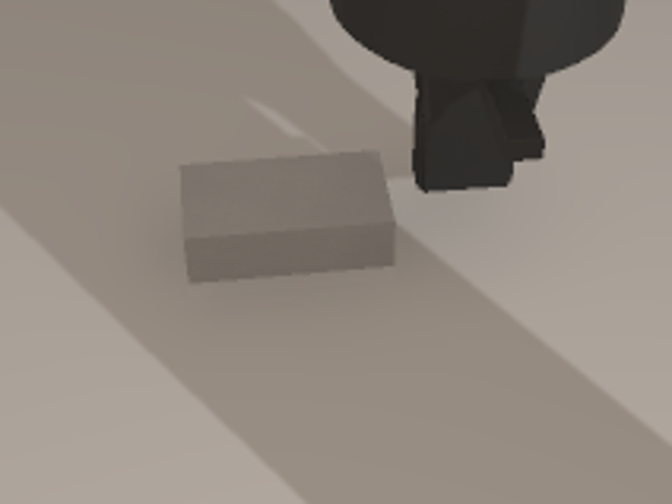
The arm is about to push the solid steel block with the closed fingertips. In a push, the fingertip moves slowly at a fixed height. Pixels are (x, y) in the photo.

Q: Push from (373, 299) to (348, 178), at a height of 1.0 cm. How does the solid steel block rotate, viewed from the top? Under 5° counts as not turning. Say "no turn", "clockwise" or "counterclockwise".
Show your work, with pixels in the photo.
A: In the photo, it goes mostly up.
The center of mass is at (286, 215). Projected to the push's height, it's at (286, 208).
The push's line passes right of the center of mass.
Pushing up, right of the center of mass, turns it counterclockwise.
Answer: counterclockwise
